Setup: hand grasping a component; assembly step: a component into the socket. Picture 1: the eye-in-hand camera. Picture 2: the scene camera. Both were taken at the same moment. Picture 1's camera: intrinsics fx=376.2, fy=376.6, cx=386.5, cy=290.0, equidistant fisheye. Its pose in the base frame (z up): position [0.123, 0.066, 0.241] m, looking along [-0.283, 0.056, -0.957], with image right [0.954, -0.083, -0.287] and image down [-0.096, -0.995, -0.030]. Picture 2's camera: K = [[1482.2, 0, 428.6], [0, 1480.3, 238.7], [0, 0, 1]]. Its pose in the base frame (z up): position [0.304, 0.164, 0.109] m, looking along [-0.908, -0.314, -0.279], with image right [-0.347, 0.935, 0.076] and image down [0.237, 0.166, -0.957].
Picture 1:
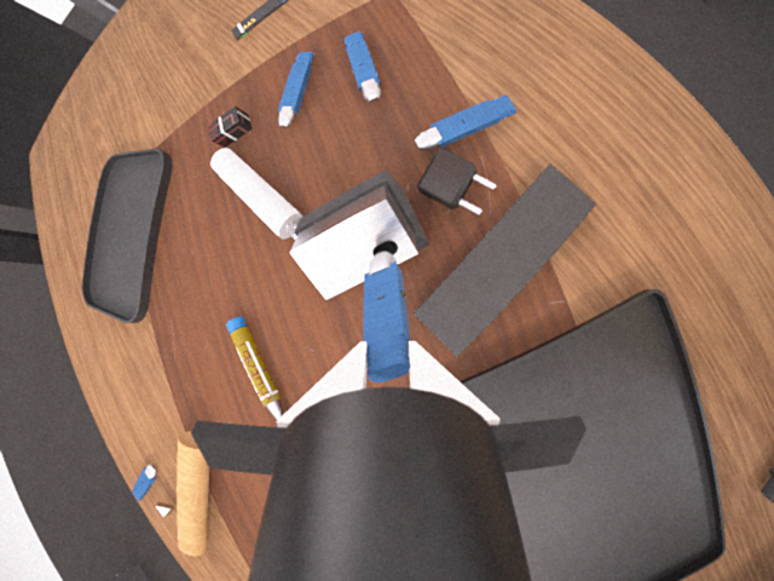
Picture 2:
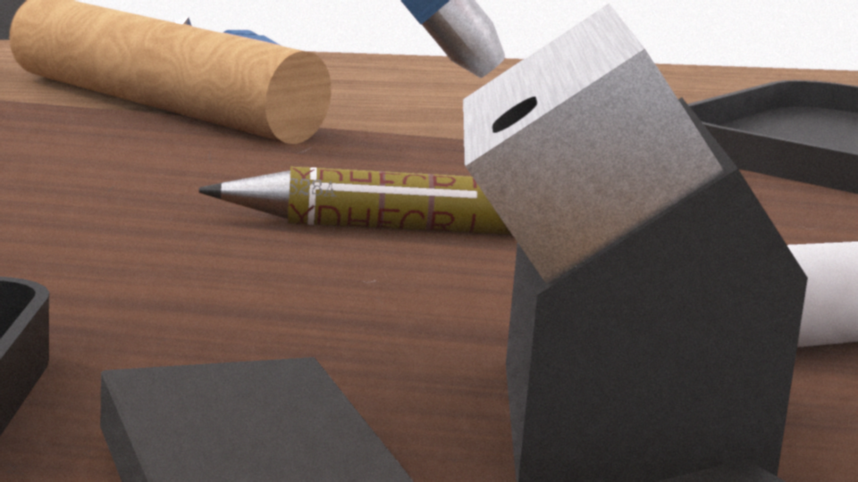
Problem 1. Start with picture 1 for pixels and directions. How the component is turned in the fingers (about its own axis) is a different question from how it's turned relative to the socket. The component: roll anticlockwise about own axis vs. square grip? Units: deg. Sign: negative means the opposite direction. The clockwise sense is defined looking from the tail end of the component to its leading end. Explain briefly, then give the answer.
Across its leading end, its midline runs from (374, 260) to (389, 253)
Square in the fingers, that would run from (373, 257) to (390, 256)
So it's rolled about 24° anticlockwise
Final answer: +24
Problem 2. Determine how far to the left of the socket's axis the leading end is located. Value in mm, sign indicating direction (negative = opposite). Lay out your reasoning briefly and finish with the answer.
Leading end at (382, 257), socket at (385, 250)
Gap along the axis ≈ 8.6 mm
Pushed straight in, it lands at (381, 249)
Its miss has a component of 3.3 px to the left
Scale that way ≈ 1.99 px/mm
Offset = 3.3 / 1.99 = 1.7 mm
Final answer: +1.7
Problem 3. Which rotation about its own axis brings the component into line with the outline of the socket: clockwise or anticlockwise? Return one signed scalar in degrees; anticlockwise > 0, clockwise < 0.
+4
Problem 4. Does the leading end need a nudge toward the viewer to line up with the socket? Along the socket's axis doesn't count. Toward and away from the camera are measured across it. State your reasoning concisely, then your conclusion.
Picture 1: leading end at (382, 257), socket at (385, 250)
Picture 2: leading end at (492, 66), socket at (514, 114)
Let g be the gap along the axis, d the offset away from picture 1's camera, and s the offset to the right in picture 1
s ≈ -1.7 mm
In picture 1 it looks 3.2 mm out along the axis: 0.45 g + 0.89 d + 0.01 s = 3.2
In picture 2 it looks 8.6 mm out along the axis: 0.98 g + 0.1 d - 0.16 s = 8.6
Solving: g = 8.6 mm, d = -0.7 mm
Final answer: No
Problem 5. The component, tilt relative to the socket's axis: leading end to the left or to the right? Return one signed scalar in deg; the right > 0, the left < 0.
-1
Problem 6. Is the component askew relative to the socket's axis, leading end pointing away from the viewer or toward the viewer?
Toward
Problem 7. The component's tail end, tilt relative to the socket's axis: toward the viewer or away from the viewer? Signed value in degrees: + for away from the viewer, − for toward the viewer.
+6
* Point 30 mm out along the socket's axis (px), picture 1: (386, 281)
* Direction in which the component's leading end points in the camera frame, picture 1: [-0.04, -0.62, 0.78]
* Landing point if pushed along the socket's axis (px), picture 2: (521, 108)
